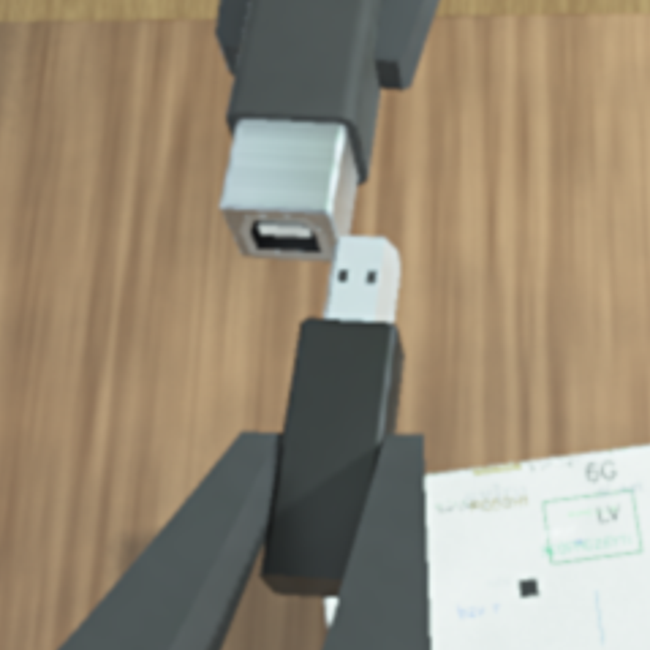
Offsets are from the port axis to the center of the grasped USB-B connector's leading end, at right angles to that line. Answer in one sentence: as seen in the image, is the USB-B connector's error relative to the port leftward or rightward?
Its error is rightward.
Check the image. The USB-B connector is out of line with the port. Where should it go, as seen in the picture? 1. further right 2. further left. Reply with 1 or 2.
2
